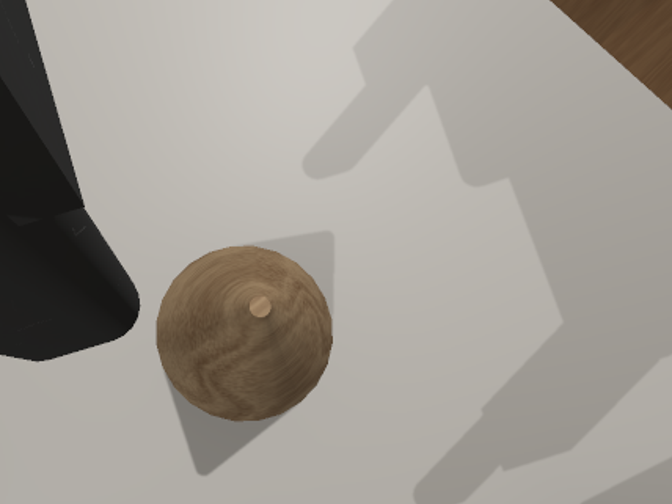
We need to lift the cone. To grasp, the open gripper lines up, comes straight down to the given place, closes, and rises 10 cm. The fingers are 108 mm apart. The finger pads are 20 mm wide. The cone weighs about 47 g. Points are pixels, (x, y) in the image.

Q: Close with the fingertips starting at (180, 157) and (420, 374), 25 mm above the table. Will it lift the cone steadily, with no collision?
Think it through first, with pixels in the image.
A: Way in: clear.
The fingers overlap it by 10 mm from their tips.
They meet a corner or a slope.
That's too steep for friction to hold.
Answer: No
